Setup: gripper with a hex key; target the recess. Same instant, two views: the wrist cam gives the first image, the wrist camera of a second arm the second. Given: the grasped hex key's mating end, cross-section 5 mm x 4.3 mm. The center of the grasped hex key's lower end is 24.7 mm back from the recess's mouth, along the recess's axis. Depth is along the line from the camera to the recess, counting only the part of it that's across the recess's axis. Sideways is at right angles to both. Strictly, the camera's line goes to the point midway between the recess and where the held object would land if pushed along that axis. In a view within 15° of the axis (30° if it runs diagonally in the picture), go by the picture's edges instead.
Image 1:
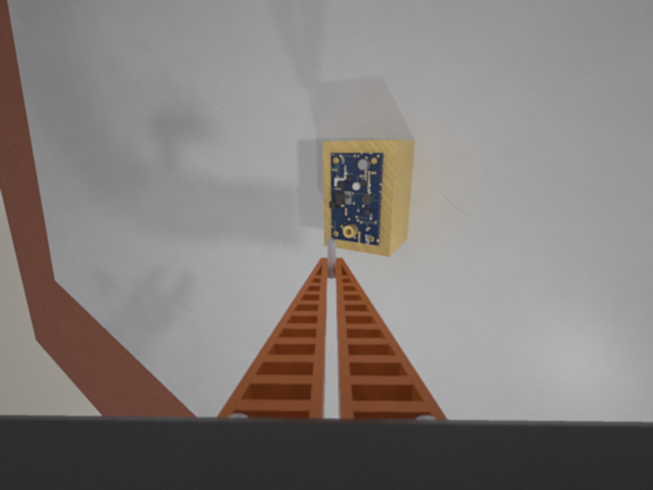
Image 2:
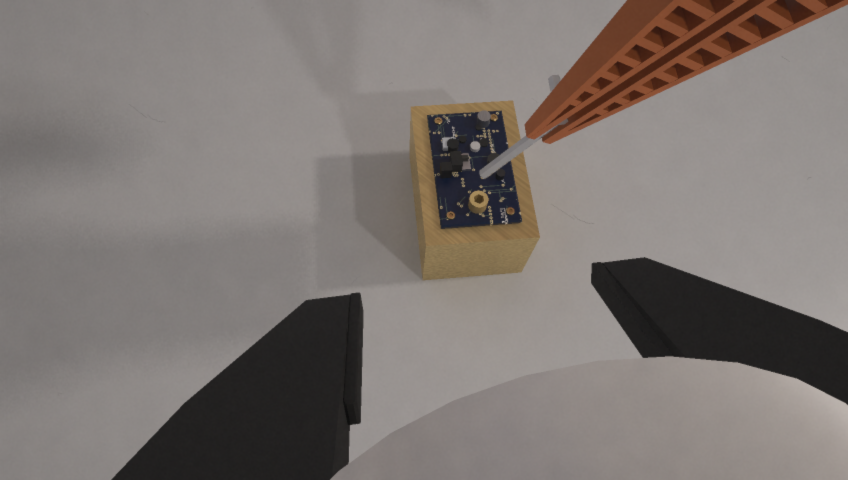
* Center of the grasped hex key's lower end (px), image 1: [331, 240]
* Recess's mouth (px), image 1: [348, 231]
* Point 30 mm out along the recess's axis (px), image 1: [329, 242]
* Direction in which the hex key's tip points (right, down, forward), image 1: [0.02, -0.36, 0.93]
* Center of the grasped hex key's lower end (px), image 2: [482, 174]
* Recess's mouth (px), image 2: [479, 198]
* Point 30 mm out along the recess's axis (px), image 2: [487, 167]
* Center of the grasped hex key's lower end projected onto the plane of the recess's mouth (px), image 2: [476, 199]
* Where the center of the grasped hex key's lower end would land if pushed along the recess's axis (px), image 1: [347, 232]
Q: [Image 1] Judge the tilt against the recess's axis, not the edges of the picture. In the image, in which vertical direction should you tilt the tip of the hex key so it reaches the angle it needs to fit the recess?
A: Down
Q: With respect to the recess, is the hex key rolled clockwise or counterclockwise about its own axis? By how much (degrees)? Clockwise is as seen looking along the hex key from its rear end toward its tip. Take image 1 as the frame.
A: Clockwise, 1°
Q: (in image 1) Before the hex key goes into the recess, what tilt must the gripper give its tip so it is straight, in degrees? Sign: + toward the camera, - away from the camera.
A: +23°
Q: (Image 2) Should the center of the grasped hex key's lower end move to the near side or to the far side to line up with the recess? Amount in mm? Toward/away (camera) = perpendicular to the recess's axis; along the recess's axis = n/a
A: Far side, 0.7 mm
